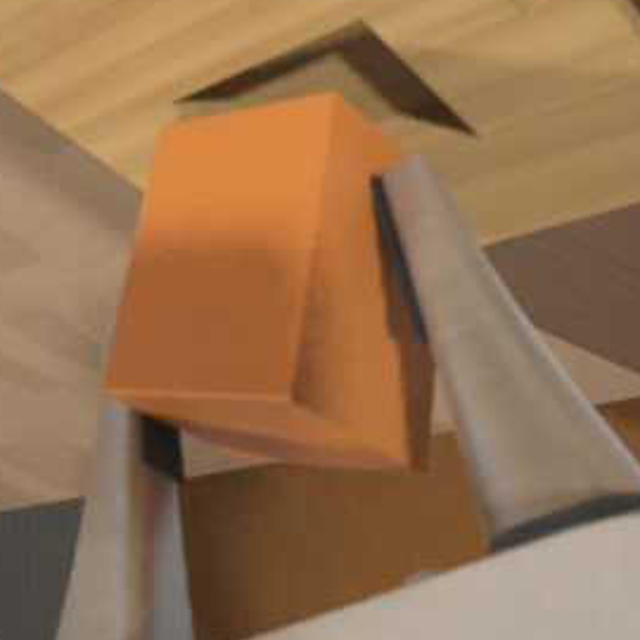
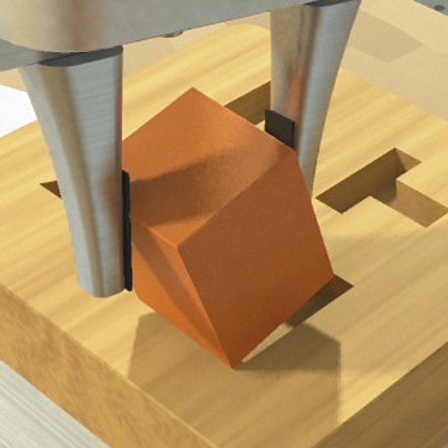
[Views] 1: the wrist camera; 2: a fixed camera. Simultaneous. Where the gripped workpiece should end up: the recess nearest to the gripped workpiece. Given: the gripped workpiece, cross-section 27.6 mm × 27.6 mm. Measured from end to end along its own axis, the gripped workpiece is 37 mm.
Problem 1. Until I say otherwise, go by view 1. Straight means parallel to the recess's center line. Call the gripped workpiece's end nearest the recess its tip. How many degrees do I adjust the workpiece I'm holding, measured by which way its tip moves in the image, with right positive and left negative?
-9.0°
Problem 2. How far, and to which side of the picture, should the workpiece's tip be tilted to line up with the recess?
9.0° to the left
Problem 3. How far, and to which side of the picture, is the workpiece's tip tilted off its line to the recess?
9.0° to the right
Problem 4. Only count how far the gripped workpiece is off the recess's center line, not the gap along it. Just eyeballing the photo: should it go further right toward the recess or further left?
It should go further right.
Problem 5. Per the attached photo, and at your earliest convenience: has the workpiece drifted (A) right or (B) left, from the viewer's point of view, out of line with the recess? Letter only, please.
B
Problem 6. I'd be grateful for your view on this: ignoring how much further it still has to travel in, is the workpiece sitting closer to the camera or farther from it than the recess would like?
farther
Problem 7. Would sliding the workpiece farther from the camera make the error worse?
Yes
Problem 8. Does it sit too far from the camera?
Yes.
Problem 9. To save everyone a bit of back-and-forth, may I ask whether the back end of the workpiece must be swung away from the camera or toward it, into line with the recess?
Toward
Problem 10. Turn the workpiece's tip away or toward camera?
away
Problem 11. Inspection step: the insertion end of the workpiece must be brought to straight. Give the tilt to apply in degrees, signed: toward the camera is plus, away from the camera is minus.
-8.9°
